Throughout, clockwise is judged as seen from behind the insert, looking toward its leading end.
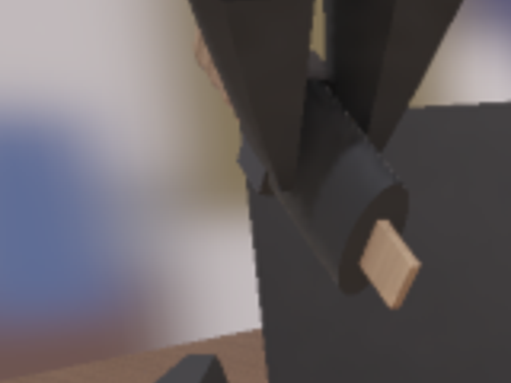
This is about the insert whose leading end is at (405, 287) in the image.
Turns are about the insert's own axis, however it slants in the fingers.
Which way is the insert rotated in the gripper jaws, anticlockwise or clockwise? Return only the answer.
anticlockwise
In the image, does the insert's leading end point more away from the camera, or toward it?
toward
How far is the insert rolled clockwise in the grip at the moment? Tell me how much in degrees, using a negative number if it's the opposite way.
-16
